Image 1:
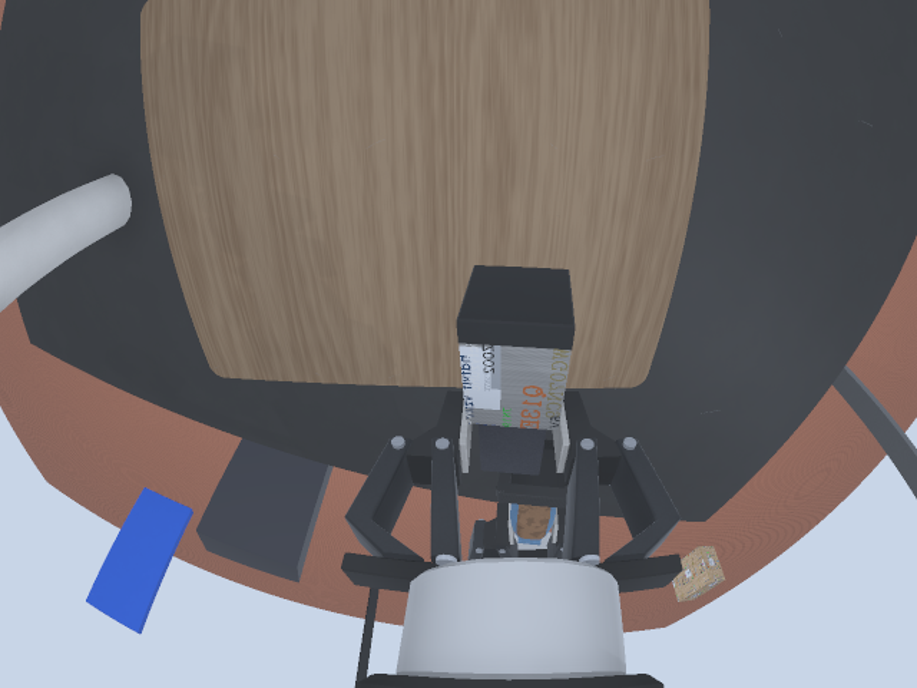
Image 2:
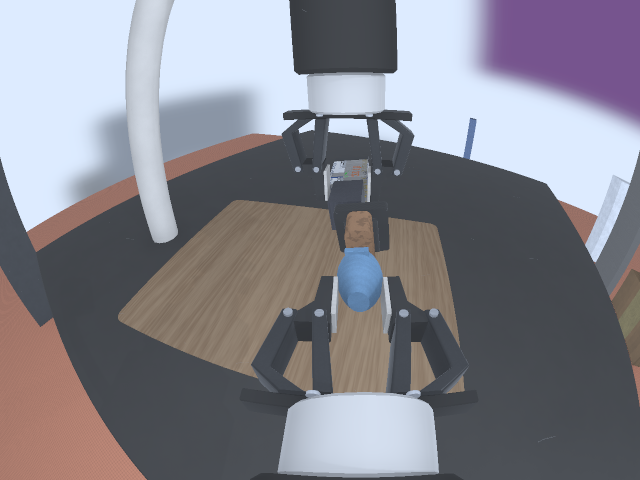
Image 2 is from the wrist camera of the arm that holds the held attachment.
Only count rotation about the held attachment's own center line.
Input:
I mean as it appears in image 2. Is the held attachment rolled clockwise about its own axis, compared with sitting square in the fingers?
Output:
No
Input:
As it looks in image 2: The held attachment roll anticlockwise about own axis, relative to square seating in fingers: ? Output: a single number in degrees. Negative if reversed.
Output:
+7
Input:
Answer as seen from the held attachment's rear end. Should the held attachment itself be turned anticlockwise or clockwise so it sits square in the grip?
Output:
Clockwise
